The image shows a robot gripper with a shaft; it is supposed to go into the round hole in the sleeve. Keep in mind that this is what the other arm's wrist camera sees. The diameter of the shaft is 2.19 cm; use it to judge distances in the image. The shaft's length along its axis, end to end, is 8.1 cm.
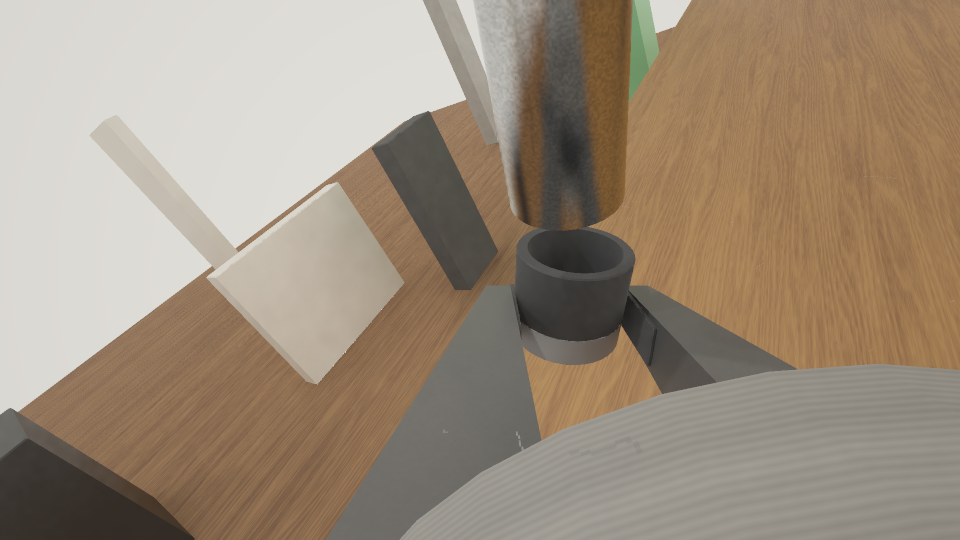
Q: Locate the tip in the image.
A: (565, 194)
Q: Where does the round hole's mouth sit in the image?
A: (574, 248)
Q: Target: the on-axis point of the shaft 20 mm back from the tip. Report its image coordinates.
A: (558, 92)
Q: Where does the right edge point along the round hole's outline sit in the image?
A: (623, 253)
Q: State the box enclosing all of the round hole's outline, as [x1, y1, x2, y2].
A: [527, 228, 623, 273]
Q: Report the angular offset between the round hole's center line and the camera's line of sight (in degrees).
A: 62.6
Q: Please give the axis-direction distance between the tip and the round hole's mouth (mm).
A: 23.5
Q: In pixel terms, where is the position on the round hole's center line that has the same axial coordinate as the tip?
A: (586, 162)
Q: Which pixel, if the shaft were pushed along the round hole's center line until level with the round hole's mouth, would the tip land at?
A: (554, 294)
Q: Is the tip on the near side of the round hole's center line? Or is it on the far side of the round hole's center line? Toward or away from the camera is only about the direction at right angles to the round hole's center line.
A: Near side
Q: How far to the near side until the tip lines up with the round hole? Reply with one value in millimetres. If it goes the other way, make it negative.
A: -23.1
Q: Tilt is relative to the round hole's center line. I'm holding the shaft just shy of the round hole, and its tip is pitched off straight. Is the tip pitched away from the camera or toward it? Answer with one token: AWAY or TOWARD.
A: AWAY
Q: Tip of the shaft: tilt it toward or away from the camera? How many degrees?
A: Toward, 14.5°
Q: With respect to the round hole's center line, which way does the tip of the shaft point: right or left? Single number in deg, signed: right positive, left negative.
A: 8.2
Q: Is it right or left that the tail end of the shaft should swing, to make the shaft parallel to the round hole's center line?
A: Right
